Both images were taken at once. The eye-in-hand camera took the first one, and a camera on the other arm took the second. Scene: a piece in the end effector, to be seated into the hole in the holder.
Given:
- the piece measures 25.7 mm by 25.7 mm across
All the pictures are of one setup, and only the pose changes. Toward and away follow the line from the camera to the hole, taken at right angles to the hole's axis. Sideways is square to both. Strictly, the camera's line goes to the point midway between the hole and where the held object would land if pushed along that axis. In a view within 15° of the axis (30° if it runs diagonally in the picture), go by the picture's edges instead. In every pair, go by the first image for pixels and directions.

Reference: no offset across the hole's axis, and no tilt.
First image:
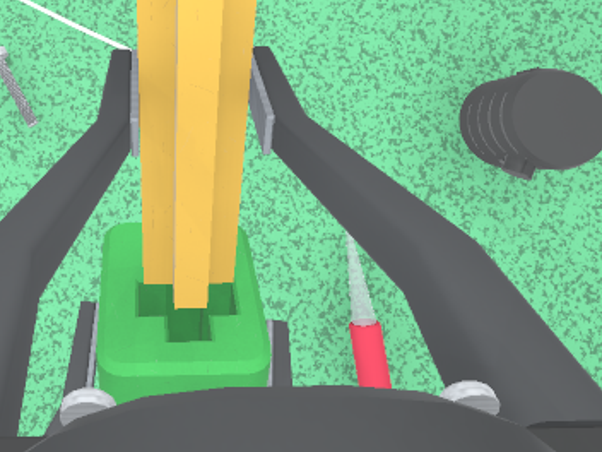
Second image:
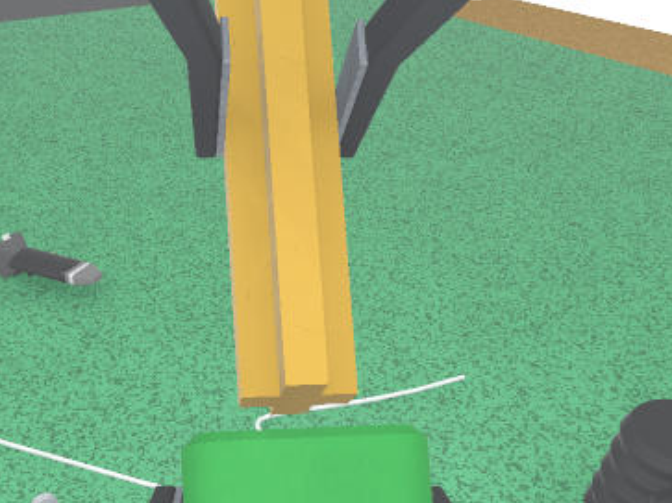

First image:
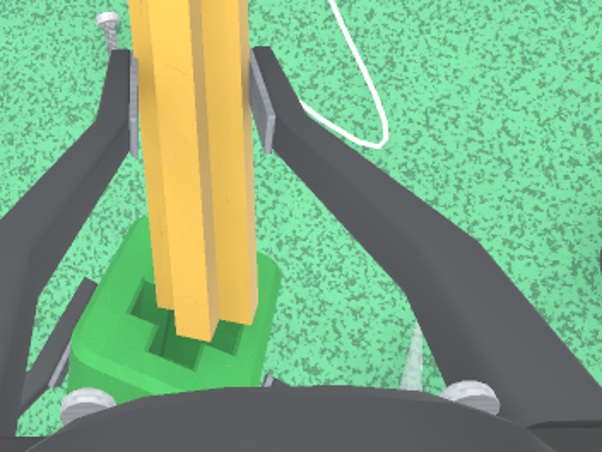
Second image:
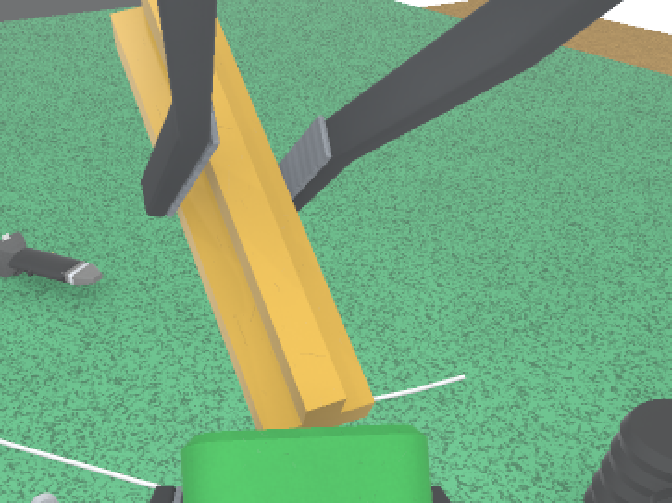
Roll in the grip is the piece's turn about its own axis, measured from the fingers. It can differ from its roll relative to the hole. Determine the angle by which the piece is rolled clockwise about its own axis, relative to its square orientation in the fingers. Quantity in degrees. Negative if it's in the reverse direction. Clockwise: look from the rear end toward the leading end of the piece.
+22

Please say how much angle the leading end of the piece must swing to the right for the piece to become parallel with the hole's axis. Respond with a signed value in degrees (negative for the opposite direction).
-14

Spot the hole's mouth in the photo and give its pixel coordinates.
(187, 313)

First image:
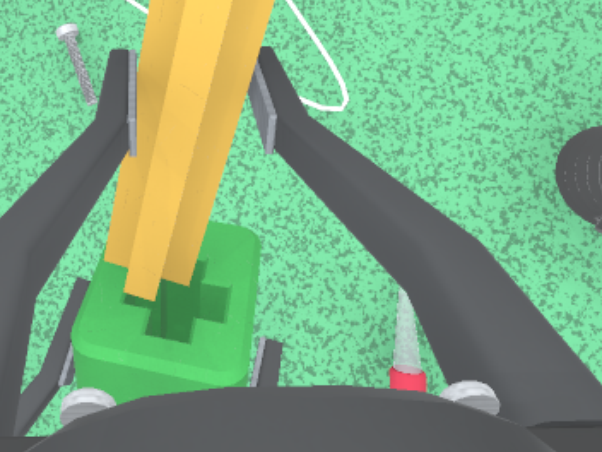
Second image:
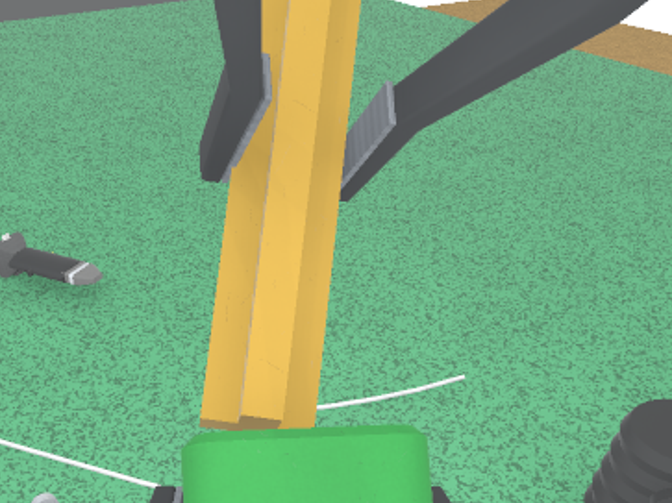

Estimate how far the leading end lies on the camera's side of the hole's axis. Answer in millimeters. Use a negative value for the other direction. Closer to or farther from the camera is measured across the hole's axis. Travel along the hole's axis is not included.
-6.8

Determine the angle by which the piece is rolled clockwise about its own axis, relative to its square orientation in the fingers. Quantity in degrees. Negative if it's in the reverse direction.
+14

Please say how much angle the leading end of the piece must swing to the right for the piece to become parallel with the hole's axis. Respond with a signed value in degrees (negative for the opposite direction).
+10

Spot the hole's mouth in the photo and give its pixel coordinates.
(176, 293)

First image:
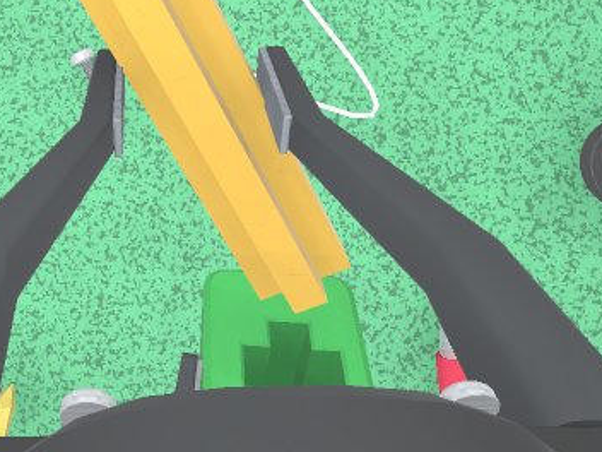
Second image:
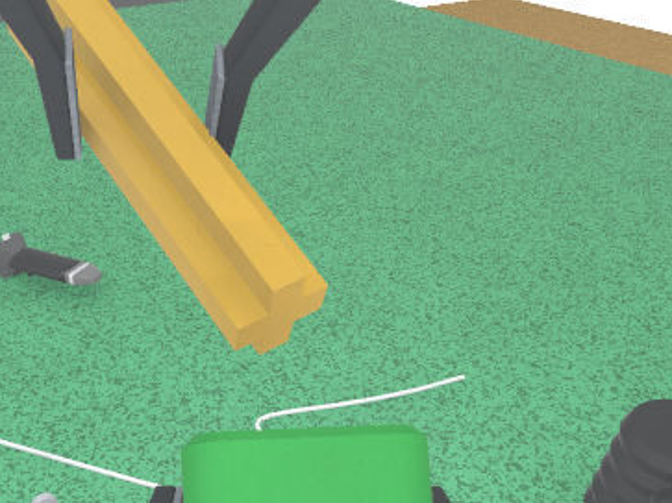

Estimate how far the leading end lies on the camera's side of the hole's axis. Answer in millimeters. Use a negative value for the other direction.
-8.2

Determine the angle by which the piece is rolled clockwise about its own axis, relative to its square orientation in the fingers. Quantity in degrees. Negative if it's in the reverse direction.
+4

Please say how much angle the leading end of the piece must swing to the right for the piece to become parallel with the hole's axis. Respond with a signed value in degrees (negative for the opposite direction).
-31

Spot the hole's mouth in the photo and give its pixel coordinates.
(293, 366)

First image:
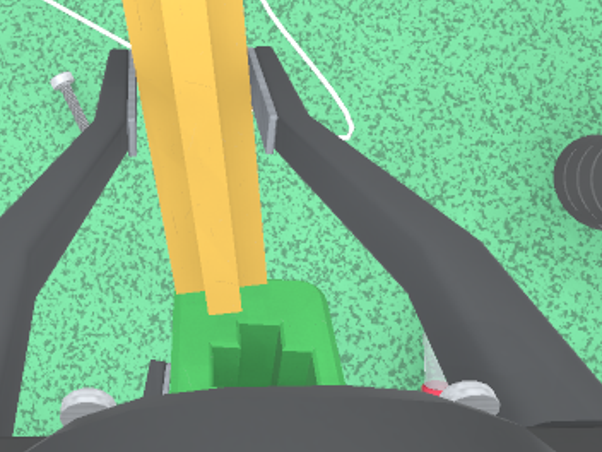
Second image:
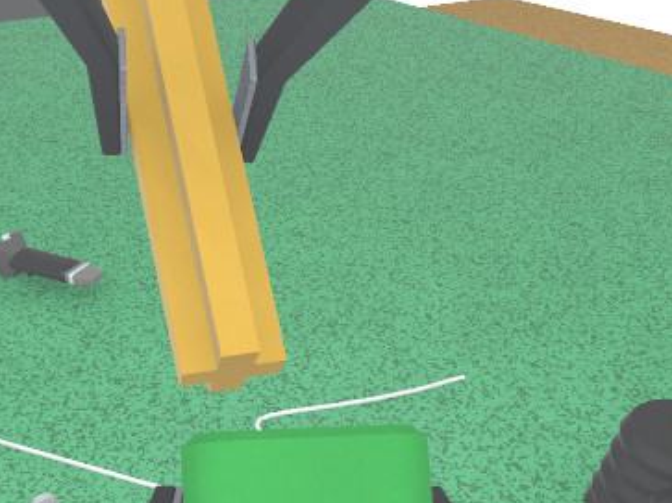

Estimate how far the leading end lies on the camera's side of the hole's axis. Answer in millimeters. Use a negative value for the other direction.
-10.7

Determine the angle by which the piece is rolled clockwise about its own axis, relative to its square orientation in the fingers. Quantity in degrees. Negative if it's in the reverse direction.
0

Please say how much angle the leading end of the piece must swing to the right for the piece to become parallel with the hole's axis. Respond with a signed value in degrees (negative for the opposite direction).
-8

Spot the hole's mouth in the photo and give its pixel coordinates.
(263, 366)
